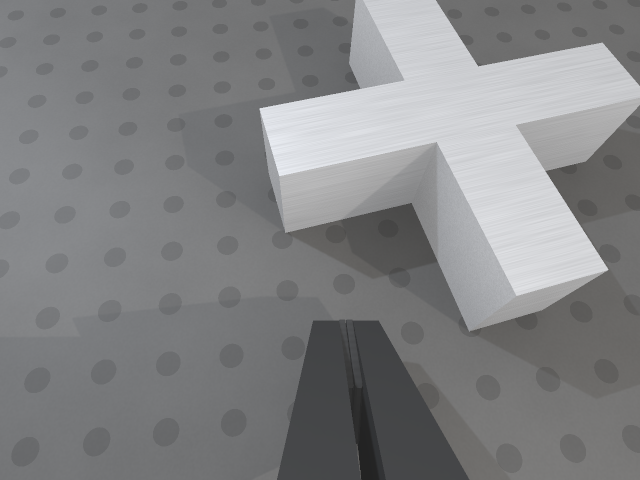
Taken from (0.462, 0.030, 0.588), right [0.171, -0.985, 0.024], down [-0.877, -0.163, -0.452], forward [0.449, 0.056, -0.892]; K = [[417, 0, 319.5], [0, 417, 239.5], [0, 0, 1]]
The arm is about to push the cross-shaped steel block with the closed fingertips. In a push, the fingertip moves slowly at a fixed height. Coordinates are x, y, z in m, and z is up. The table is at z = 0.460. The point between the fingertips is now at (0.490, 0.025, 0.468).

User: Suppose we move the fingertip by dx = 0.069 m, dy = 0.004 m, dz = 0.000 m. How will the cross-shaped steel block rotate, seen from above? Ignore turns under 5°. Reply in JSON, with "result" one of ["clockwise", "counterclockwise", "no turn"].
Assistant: {"result": "clockwise"}

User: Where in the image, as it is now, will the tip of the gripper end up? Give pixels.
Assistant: (362, 154)
